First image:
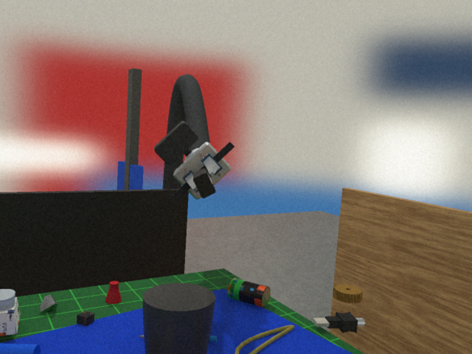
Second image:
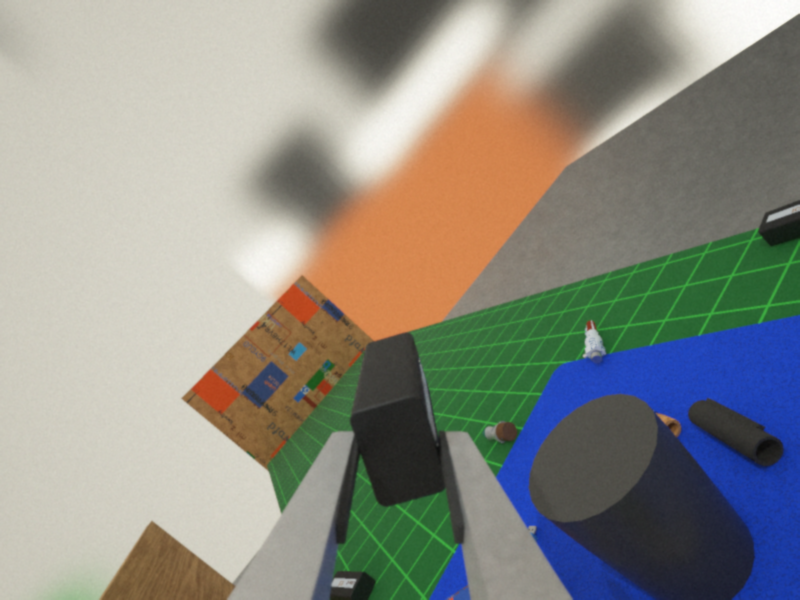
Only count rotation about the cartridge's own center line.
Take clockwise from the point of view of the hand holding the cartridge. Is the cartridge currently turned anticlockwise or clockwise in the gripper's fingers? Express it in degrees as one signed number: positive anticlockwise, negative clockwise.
16.6
